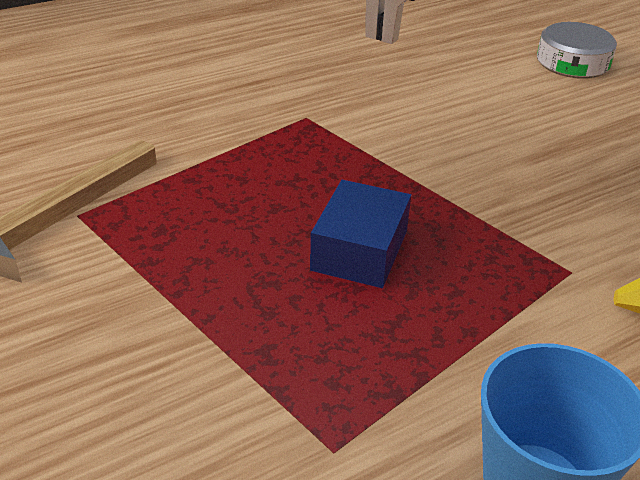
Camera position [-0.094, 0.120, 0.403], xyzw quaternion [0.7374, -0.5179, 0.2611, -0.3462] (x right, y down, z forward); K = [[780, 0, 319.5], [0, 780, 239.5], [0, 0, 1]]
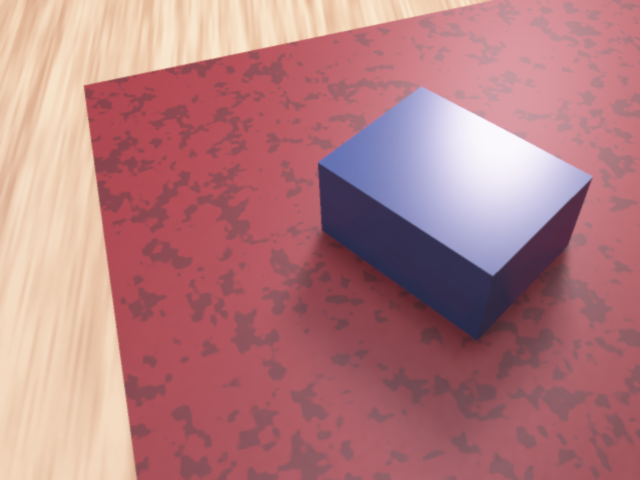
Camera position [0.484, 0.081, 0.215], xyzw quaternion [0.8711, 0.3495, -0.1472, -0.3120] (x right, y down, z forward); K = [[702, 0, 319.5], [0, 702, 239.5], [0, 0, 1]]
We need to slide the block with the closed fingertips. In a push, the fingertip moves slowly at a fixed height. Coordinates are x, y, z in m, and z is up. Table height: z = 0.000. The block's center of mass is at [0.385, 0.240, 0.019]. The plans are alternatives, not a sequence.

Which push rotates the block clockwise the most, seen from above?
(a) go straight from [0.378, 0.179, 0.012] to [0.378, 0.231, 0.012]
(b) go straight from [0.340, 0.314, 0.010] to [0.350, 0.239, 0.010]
(a)
